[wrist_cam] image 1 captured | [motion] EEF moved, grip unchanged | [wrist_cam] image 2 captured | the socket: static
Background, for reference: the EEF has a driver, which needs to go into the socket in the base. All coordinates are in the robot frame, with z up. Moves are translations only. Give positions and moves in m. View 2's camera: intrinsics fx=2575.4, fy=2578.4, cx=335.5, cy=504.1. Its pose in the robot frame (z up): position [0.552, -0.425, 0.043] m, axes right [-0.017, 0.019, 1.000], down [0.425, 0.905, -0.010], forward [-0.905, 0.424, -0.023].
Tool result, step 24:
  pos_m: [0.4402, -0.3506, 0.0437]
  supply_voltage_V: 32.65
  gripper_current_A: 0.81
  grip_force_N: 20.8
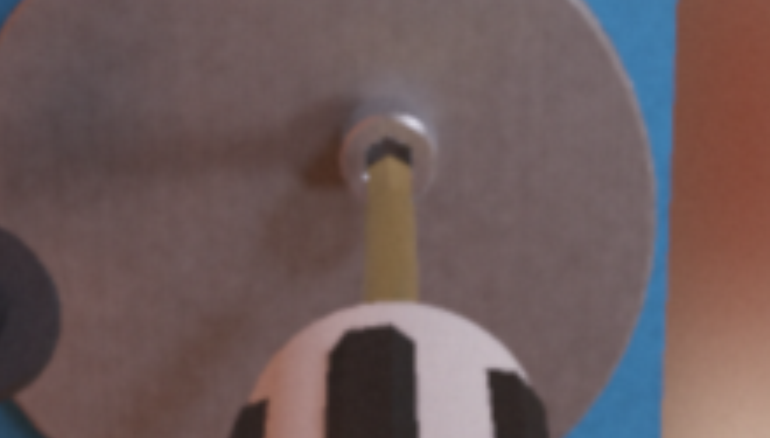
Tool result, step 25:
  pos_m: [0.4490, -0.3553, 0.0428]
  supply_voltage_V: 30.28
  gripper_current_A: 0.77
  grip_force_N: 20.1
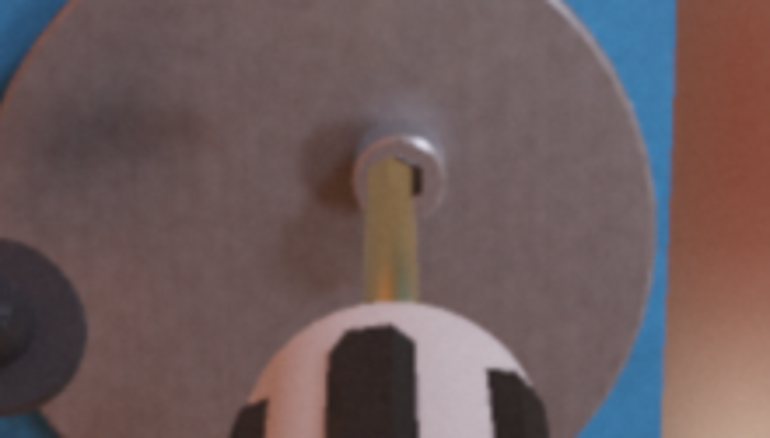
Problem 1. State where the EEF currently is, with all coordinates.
[0.4490, -0.3553, 0.0428]
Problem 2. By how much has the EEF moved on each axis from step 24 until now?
[0.0088, -0.0047, -0.0009]
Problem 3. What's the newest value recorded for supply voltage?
30.28 V
